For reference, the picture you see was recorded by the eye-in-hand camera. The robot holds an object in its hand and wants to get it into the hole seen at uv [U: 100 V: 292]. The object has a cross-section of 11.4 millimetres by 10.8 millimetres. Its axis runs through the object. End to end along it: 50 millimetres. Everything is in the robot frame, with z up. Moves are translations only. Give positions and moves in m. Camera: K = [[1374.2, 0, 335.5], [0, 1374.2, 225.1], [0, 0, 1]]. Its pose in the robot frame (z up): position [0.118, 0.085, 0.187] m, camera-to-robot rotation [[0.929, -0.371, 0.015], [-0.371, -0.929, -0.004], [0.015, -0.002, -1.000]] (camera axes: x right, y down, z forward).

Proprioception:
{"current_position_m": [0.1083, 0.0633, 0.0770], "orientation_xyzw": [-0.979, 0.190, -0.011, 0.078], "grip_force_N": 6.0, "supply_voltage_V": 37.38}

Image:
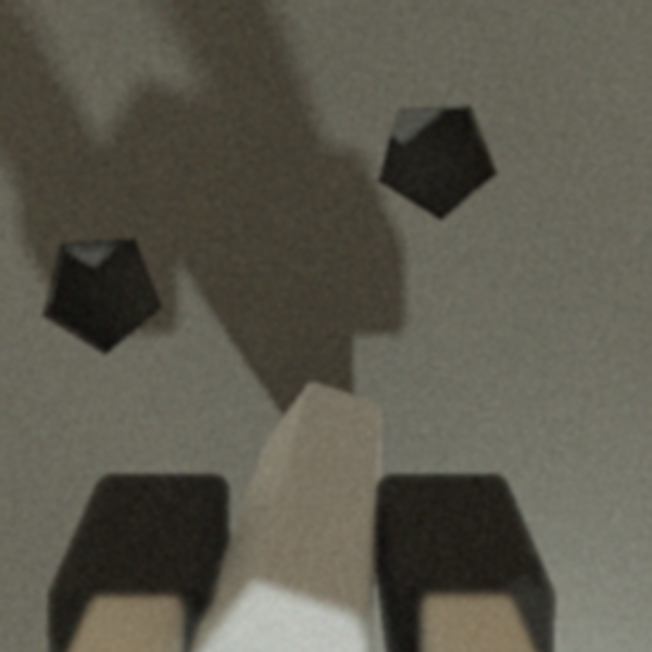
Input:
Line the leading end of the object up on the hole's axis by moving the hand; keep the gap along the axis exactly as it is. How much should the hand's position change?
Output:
[-0.0167, 0.0213, 0.0000]
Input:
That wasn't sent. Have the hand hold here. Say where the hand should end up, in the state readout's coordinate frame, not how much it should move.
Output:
[0.1083, 0.0633, 0.0770]
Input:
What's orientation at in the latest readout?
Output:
[-0.979, 0.190, -0.011, 0.078]
